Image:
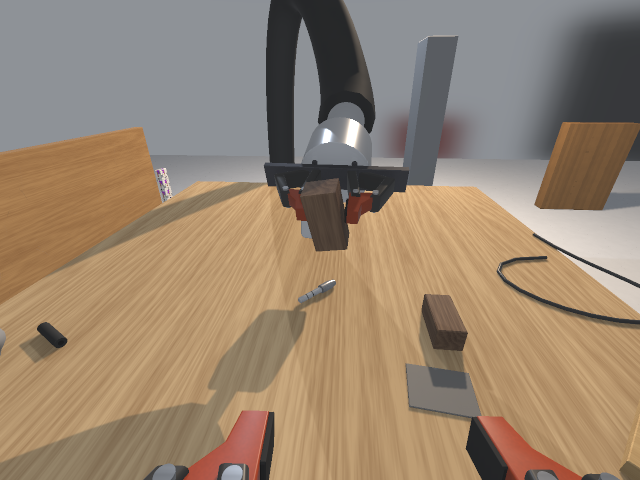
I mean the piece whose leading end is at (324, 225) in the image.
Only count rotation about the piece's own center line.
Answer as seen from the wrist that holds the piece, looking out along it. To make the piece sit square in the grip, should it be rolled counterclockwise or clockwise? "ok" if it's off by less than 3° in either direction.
counterclockwise
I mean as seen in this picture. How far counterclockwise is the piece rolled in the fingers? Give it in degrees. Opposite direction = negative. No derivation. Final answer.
10.5
